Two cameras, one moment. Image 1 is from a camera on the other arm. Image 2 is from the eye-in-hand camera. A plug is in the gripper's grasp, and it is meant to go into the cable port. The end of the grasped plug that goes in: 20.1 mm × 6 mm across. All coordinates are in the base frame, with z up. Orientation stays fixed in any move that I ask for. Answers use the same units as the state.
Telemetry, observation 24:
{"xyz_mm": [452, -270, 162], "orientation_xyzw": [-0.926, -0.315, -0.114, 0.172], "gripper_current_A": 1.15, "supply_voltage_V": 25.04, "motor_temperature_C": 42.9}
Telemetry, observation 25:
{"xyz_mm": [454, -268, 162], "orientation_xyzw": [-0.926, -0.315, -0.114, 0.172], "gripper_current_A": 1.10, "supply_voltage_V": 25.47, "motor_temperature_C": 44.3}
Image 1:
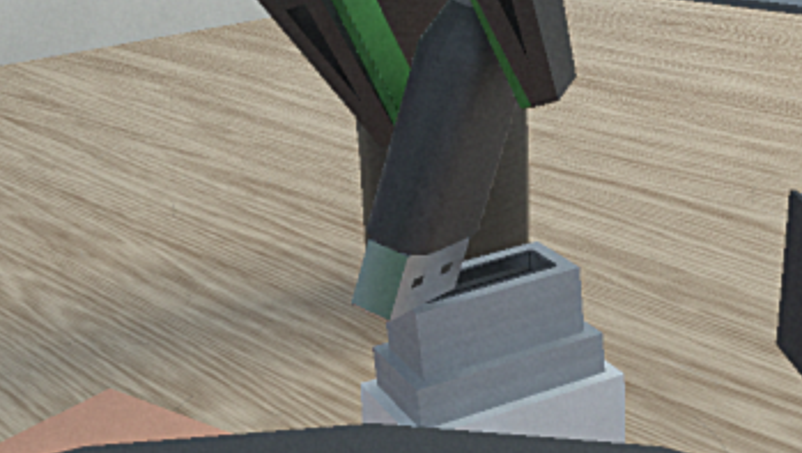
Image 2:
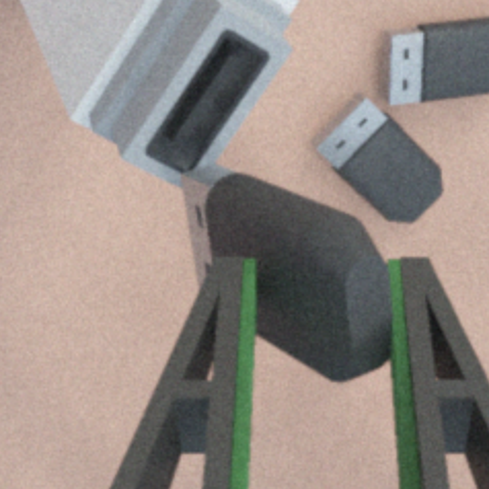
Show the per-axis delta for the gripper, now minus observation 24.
[2, 2, 0]
